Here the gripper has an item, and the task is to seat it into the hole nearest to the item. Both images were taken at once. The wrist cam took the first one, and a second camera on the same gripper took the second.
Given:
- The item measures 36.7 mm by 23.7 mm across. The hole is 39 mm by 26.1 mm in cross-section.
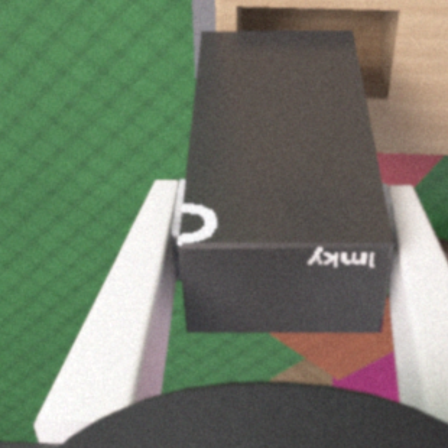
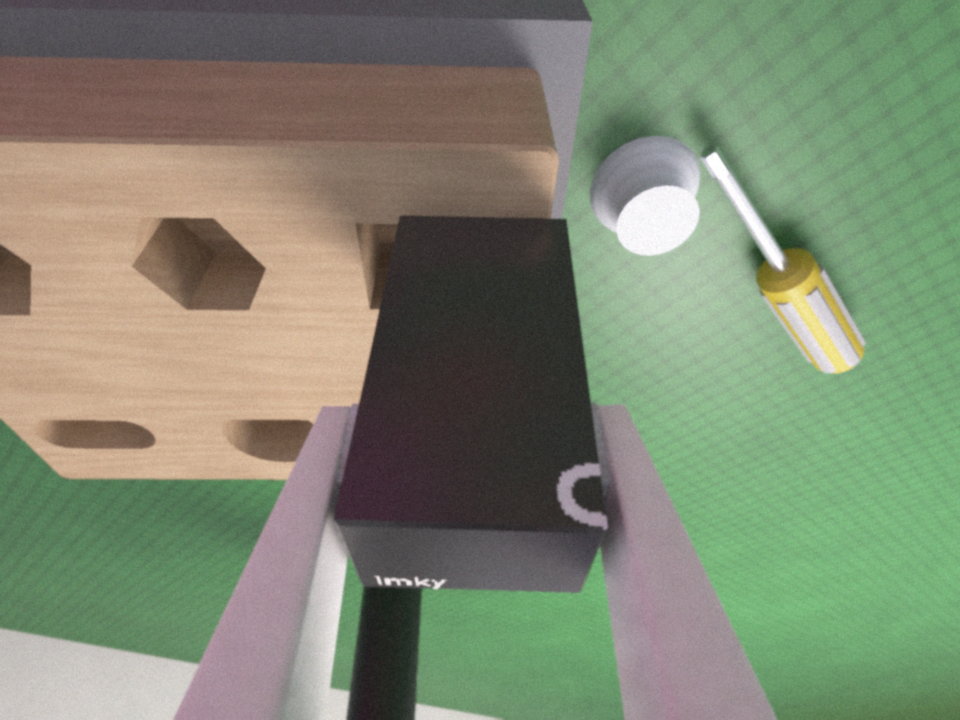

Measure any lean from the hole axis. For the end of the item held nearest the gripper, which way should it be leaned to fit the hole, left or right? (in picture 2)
right
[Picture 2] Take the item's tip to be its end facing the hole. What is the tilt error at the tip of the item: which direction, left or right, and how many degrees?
Right, 2°
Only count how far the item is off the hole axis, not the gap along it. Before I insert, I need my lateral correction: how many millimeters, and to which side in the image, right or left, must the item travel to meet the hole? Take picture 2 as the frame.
9.3 mm, left
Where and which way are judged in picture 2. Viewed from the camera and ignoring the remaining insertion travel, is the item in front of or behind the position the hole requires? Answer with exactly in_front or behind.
in_front
